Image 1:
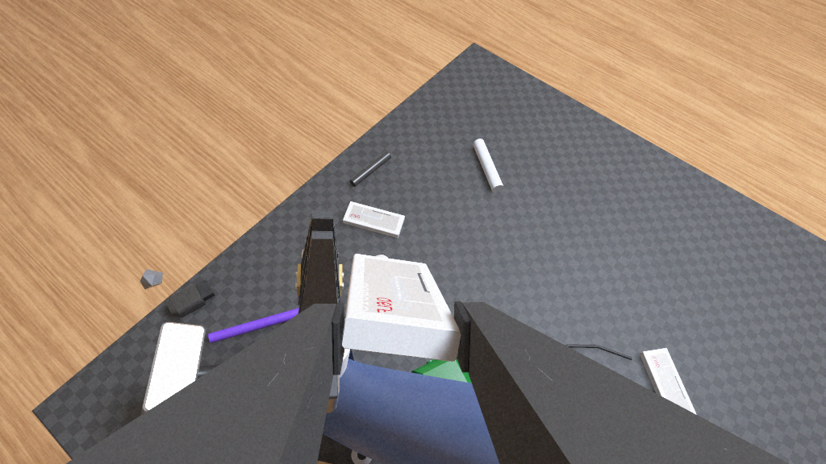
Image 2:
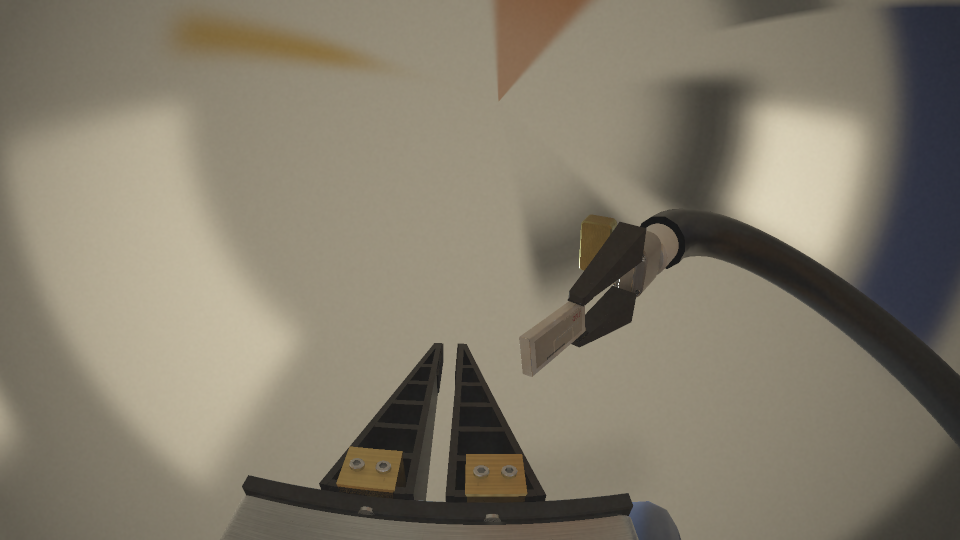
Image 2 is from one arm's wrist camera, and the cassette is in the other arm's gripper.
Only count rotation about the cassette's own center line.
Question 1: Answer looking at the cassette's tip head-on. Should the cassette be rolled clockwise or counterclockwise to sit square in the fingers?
clockwise
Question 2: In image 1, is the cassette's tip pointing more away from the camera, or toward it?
away
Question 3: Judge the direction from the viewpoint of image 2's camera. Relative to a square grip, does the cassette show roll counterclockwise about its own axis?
yes
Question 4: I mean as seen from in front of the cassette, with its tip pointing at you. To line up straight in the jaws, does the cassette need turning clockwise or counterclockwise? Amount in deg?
clockwise, 9°
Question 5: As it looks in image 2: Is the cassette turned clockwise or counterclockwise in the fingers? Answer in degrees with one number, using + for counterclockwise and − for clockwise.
+9
